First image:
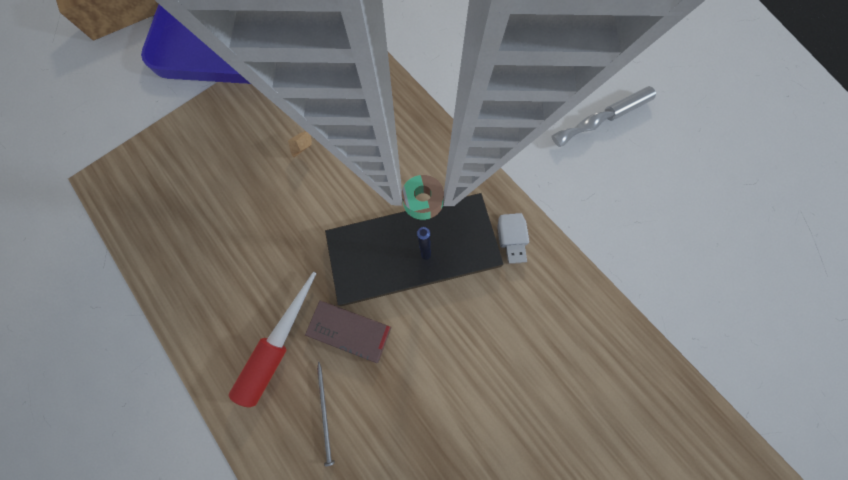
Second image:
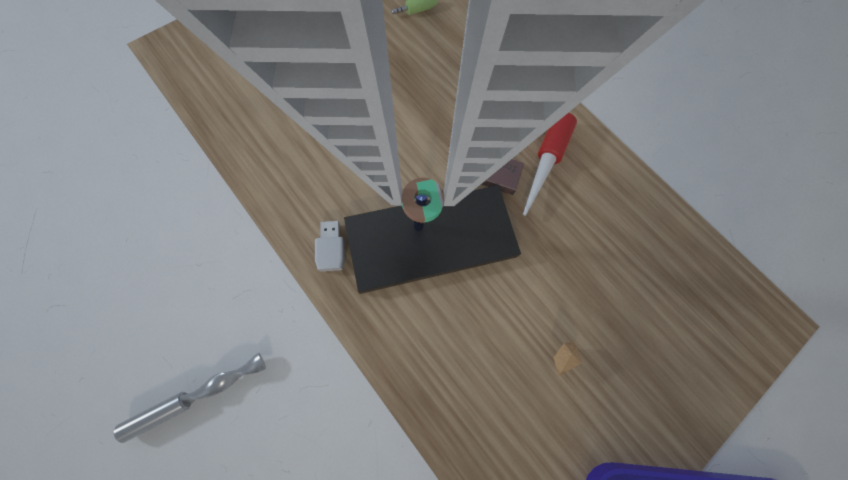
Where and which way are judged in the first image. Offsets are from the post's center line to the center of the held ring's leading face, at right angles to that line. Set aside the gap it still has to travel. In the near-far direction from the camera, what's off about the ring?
It's too far from the camera.

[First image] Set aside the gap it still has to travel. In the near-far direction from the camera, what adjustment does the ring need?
Move it nearer the camera.

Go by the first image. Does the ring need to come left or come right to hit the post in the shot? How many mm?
Left, 1.4 mm
